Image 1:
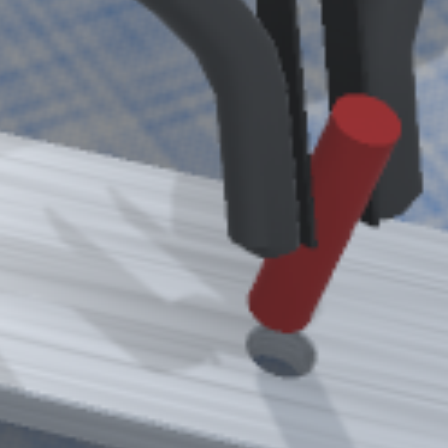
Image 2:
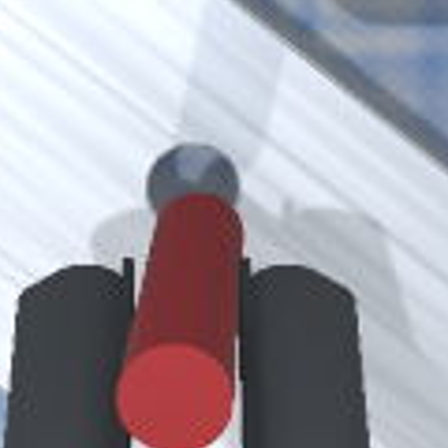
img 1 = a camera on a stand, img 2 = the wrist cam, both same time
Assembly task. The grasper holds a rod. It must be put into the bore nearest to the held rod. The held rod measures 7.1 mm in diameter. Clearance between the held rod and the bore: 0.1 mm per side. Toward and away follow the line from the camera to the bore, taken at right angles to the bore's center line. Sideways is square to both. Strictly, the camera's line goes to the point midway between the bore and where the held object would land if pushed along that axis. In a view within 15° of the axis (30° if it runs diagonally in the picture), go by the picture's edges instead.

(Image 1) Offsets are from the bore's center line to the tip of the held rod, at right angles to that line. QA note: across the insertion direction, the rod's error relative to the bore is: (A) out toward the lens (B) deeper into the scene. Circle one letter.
B

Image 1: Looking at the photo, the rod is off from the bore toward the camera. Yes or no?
No

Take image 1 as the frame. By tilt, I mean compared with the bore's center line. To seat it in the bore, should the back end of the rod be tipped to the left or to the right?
left

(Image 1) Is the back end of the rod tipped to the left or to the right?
right

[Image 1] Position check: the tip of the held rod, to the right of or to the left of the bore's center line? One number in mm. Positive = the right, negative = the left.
-1.7

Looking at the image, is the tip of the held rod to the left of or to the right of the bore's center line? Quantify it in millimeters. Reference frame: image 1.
1.7 mm left
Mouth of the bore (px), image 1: x=281, y=349
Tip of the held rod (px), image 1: x=279, y=307
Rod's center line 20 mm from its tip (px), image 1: x=335, y=186
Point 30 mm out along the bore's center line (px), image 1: x=347, y=163
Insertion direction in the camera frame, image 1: [-0.07, 0.76, 0.65]
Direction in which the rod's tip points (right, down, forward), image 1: [-0.14, 0.74, 0.66]
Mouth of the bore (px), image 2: x=193, y=188
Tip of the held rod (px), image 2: x=198, y=235
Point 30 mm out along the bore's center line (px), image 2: x=195, y=351
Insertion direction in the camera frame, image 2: [0.00, -0.23, 0.97]
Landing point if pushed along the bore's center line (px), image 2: x=198, y=210
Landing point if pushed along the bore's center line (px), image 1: x=268, y=338
